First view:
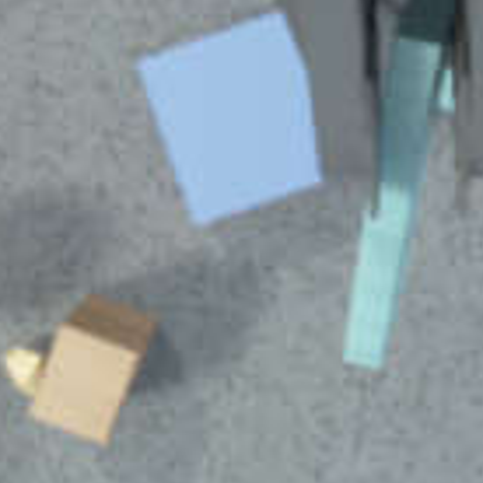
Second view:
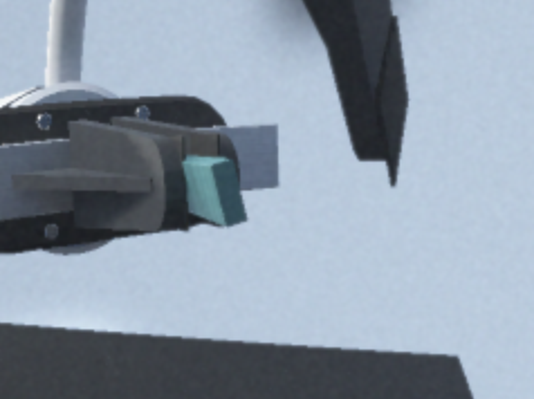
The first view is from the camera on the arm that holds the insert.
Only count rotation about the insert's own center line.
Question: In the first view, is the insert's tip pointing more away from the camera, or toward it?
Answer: away

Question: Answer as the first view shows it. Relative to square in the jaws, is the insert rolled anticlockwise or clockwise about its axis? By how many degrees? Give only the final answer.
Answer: 12° clockwise

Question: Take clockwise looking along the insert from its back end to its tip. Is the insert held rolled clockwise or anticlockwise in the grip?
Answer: clockwise

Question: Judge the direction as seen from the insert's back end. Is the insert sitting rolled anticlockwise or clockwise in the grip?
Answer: clockwise

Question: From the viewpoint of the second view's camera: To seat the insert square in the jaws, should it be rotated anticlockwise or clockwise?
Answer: clockwise
